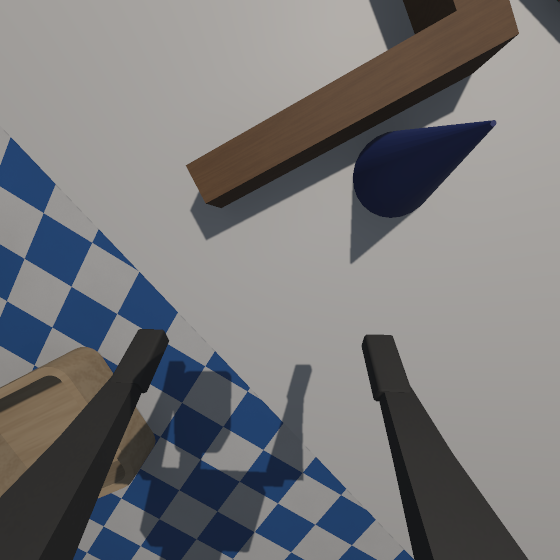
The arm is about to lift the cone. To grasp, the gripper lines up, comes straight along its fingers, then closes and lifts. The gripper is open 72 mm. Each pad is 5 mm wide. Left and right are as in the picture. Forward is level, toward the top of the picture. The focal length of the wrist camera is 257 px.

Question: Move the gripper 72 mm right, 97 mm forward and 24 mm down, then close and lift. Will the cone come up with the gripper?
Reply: No.
